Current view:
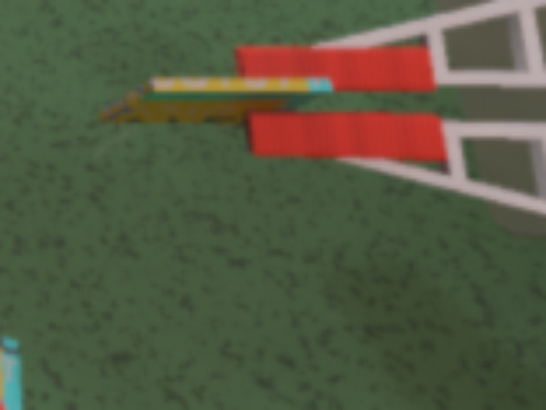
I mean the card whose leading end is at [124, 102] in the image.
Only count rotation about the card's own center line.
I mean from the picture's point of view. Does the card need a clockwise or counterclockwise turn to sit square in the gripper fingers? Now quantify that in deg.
18° clockwise
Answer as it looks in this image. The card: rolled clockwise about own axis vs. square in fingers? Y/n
No
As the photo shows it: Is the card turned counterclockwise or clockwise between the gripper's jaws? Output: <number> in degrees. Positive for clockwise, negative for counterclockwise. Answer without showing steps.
-18
